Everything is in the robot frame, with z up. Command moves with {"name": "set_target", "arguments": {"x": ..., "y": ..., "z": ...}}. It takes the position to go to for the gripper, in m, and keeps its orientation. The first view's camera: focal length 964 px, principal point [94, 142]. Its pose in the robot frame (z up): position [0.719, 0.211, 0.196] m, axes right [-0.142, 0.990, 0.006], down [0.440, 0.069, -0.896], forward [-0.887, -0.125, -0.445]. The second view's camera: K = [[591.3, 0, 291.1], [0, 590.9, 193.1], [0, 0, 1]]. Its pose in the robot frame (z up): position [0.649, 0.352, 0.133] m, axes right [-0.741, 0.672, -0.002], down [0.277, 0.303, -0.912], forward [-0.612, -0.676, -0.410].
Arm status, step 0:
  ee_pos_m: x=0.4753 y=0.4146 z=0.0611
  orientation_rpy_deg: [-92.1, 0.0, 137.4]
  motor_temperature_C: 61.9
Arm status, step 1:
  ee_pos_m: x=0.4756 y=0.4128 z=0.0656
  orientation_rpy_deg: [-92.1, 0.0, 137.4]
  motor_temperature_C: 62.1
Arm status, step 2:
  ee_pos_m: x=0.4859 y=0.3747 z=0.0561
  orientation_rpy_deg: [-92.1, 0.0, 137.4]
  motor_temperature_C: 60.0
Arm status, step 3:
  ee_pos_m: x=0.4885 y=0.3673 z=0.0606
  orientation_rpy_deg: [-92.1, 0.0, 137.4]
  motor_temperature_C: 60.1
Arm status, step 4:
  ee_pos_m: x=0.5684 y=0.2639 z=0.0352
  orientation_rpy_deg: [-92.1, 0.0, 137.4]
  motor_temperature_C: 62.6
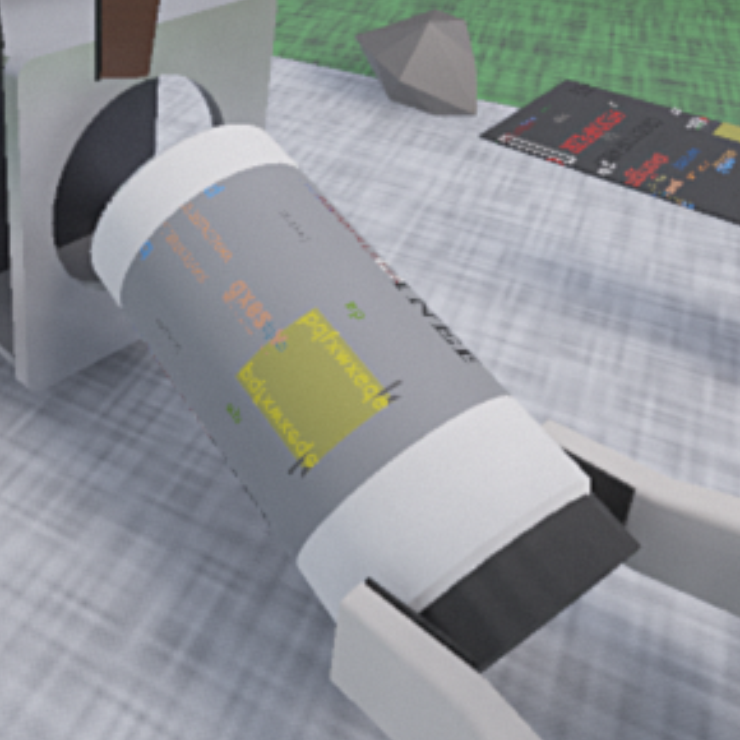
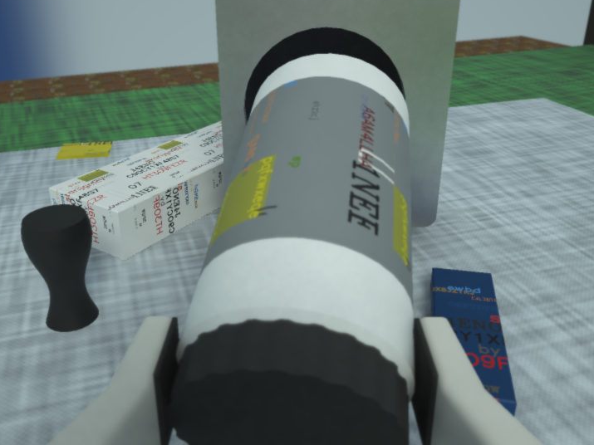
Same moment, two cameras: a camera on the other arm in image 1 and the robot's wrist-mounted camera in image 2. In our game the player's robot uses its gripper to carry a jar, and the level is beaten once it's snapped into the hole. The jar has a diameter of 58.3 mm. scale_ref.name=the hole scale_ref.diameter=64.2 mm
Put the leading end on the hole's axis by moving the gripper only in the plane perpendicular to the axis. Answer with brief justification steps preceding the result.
Now at x=0.5684 y=0.2639 z=0.0352
Move by x=0.0011 y=-0.0010 z=0.0000
x: 0.5684 + 0.0011 = 0.5695
y: 0.2639 - 0.0010 = 0.2629
z: 0.0352 + 0.0000 = 0.0352
Answer: {"name": "set_target", "arguments": {"x": 0.5695, "y": 0.2629, "z": 0.0352}}

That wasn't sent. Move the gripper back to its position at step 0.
{"name": "set_target", "arguments": {"x": 0.4753, "y": 0.4146, "z": 0.0611}}
